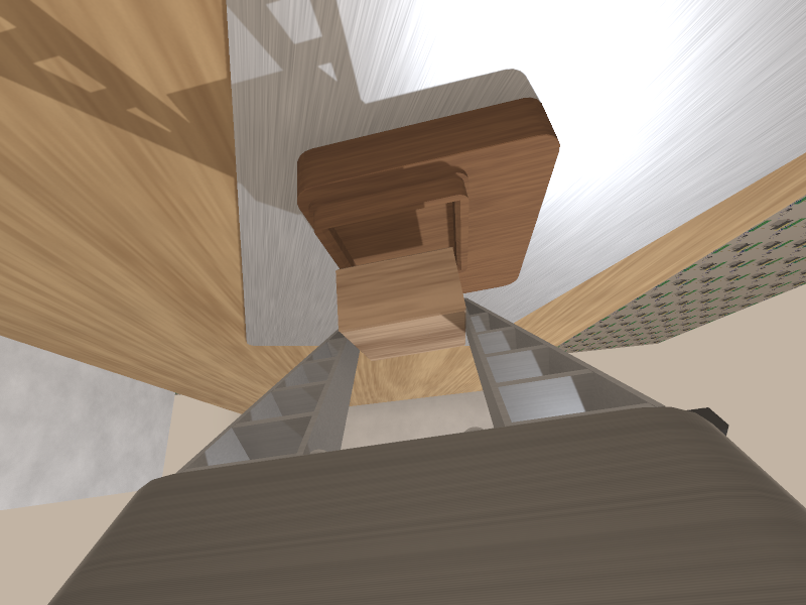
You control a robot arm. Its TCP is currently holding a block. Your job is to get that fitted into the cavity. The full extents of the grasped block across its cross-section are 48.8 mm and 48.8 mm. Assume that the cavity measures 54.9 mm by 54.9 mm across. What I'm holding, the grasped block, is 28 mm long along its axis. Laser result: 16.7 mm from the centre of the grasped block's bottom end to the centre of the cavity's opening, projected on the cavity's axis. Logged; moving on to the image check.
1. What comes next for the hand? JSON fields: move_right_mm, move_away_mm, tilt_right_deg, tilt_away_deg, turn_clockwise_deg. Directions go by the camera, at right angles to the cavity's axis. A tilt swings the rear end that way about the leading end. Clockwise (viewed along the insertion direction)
{"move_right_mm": 1.5, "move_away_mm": -0.8, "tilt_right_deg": 0, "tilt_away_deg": 0, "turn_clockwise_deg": 0}

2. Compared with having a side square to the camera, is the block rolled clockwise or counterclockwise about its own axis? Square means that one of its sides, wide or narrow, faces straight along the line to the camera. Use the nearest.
counterclockwise
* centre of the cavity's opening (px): [401, 252]
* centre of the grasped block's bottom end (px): [402, 283]
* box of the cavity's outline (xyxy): [327, 204, 457, 287]
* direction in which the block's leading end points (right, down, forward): [-0.12, -0.90, 0.41]
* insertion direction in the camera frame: [-0.12, -0.90, 0.41]
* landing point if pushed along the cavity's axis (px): [398, 254]
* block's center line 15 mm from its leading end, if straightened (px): [406, 312]
